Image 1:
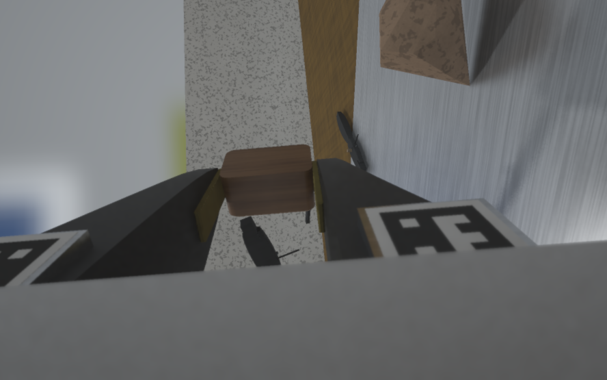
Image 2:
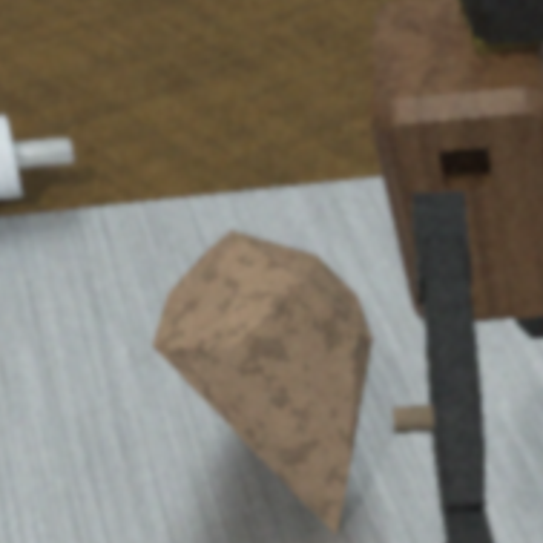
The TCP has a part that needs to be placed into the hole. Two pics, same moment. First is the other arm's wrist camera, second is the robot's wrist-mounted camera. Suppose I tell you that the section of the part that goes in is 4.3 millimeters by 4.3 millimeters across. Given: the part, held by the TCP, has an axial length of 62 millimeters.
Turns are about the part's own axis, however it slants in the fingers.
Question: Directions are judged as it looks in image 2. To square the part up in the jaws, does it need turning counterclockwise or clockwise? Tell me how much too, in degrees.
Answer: 10 degrees counterclockwise
